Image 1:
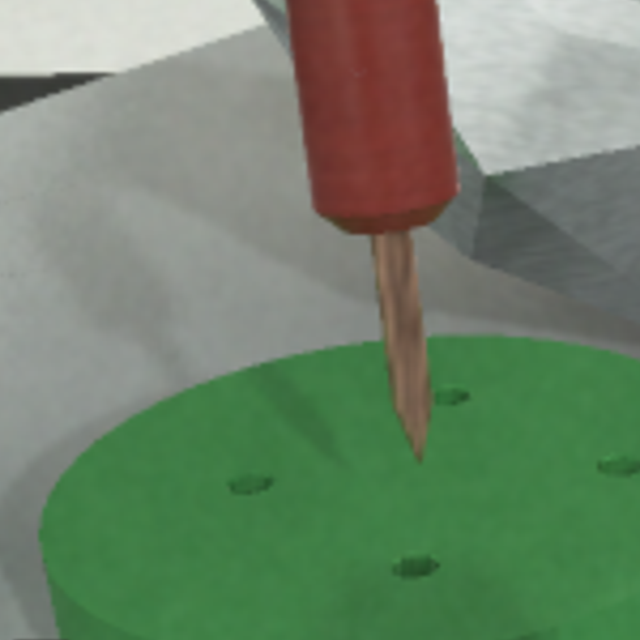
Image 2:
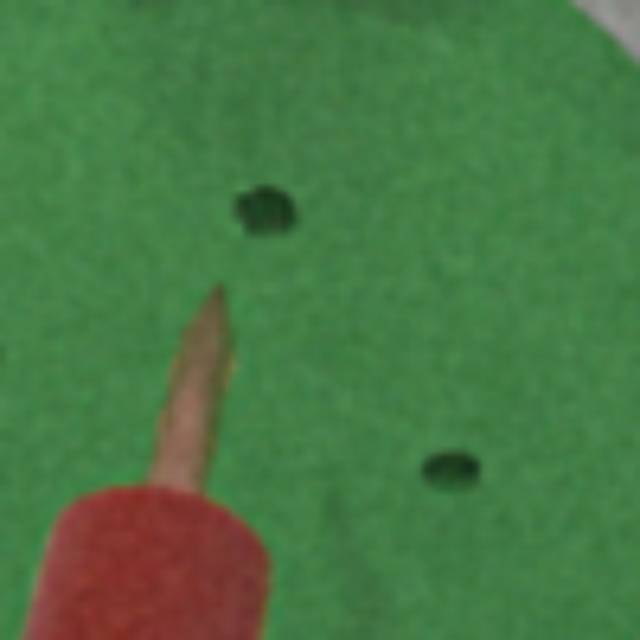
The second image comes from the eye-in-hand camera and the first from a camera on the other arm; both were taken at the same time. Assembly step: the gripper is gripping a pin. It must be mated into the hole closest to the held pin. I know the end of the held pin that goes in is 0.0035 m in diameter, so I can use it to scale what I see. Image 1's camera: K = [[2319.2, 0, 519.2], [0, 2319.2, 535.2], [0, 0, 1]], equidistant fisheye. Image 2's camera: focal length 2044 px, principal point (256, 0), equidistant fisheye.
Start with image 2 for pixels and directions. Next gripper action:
Swing the pin's back end 2° left and 8° closer to the camera, pivoting on its tip. Shift the pin 2 mm right. Then push it straight in.
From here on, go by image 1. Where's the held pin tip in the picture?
(420, 461)
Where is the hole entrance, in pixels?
(415, 564)
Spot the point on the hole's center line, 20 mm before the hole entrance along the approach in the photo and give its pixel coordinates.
(390, 353)
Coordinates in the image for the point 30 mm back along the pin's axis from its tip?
(375, 111)
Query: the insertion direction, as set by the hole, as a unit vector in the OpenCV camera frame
[0.08, 0.88, 0.47]
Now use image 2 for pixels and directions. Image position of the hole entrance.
(264, 214)
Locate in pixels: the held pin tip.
(219, 286)
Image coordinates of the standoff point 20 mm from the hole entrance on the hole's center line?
(218, 392)
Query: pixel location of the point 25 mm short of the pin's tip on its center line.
(153, 594)
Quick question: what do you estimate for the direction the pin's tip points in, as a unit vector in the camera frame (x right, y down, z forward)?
[0.13, -0.55, 0.83]
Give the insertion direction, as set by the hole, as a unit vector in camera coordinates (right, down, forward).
[0.13, -0.43, 0.90]
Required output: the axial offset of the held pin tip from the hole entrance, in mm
10 mm
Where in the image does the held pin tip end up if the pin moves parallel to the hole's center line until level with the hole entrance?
(242, 202)
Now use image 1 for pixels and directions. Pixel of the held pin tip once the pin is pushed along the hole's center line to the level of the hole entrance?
(432, 567)
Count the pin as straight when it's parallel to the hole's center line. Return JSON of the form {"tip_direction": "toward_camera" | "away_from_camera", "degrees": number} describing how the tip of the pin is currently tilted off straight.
{"tip_direction": "toward_camera", "degrees": 8}
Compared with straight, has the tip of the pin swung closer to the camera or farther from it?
closer
